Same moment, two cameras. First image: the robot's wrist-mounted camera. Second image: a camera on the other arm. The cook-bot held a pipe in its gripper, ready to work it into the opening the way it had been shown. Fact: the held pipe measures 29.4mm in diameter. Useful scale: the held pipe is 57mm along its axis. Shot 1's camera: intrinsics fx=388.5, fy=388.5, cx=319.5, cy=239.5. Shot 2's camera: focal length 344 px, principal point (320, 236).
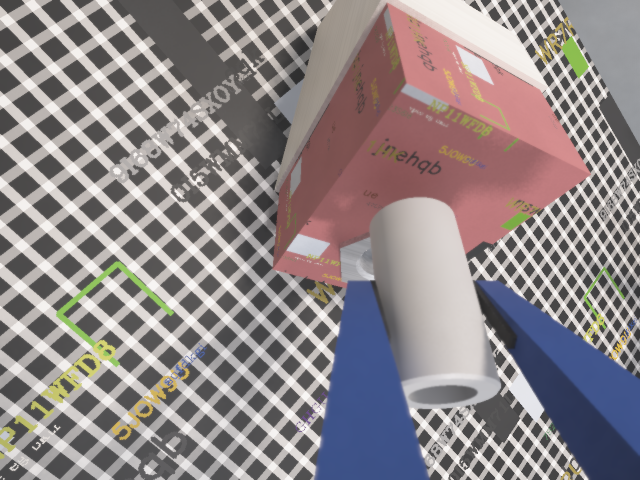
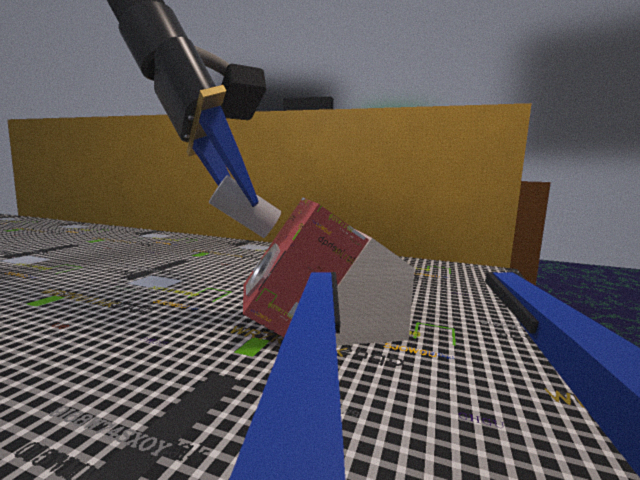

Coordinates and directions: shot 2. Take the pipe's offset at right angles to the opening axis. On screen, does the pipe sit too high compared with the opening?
Yes

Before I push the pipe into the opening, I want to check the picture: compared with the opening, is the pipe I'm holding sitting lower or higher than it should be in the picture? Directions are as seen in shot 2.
higher

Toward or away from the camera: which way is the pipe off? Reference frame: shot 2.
Away from the camera

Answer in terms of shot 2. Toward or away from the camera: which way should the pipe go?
Toward the camera

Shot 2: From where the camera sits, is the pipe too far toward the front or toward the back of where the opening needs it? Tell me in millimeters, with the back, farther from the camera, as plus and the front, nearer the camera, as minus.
+13.7 mm
